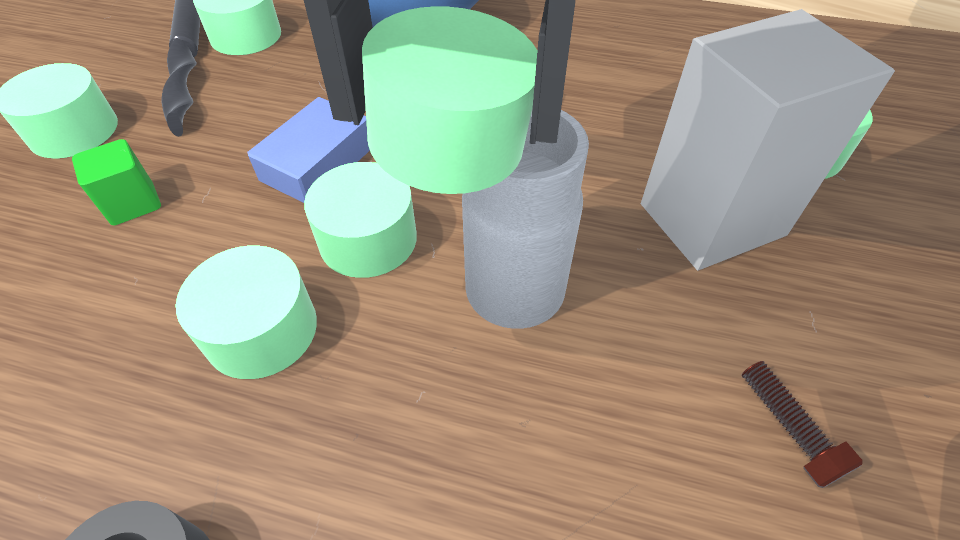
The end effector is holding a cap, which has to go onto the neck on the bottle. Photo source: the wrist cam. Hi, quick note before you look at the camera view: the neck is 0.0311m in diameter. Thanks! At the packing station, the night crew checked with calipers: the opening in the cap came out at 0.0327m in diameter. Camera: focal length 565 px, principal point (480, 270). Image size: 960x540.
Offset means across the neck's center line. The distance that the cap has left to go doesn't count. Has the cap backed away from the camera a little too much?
No

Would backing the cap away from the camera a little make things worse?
No

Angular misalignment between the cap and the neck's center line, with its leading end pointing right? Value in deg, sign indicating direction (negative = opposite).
-6

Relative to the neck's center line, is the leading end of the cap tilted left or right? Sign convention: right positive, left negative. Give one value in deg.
-6
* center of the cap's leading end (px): (446, 138)
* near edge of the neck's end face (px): (529, 178)
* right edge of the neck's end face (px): (586, 138)
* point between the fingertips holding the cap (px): (451, 110)
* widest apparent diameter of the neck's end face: 118 px
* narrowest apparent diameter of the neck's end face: 77 px
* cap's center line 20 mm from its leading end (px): (452, 60)
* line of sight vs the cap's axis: 50°
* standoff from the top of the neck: 9 mm
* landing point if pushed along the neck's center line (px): (448, 167)
